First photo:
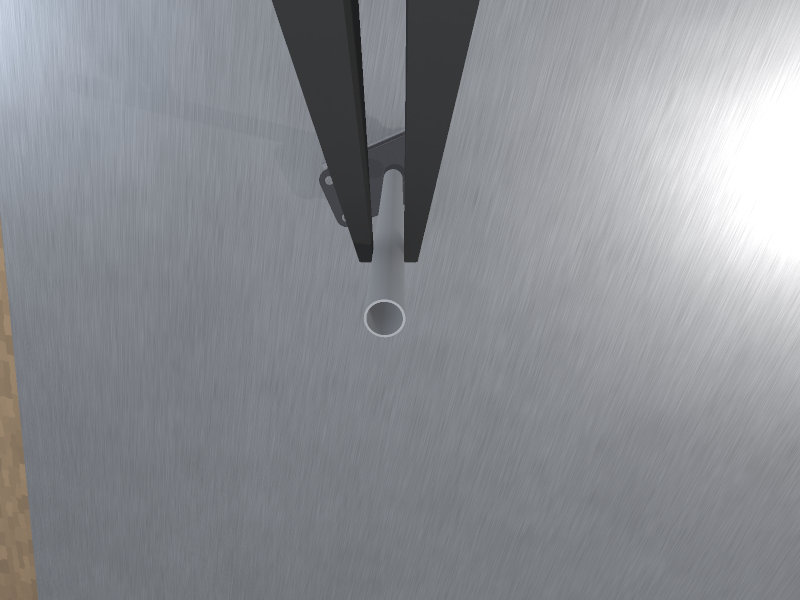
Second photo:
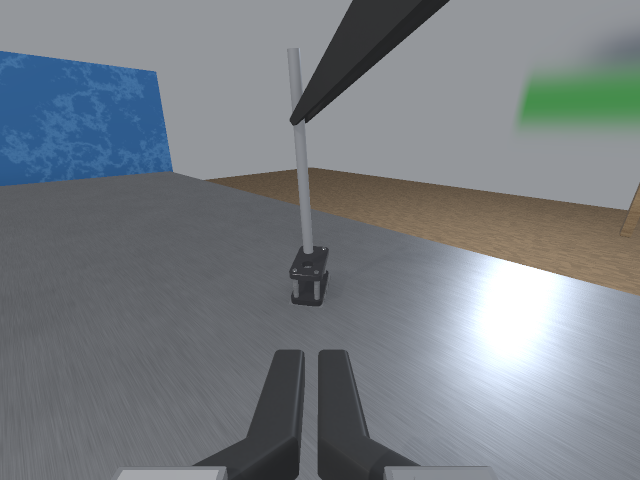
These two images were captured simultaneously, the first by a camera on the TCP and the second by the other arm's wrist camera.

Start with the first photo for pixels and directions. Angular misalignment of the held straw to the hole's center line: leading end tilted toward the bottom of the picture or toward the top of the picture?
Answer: Up

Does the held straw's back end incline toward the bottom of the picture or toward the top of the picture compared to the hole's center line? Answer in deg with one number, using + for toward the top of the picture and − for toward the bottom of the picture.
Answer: -3
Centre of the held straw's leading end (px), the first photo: (393, 178)
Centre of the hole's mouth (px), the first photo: (395, 175)
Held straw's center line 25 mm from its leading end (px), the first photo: (392, 189)
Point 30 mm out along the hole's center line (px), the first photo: (394, 185)
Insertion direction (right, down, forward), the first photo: [0.00, -0.35, 0.94]
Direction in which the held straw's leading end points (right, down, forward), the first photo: [0.00, -0.39, 0.92]
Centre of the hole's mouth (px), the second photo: (307, 264)
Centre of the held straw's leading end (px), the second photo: (308, 251)
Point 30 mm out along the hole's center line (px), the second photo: (306, 237)
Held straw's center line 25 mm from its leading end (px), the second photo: (306, 227)
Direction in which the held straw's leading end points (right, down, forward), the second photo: [0.05, 0.89, 0.45]
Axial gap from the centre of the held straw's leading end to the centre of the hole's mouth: 14.3 mm
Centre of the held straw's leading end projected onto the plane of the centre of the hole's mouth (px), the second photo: (308, 264)
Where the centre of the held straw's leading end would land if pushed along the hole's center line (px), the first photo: (393, 174)

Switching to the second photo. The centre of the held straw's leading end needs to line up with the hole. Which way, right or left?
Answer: Left

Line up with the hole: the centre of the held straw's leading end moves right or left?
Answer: Left
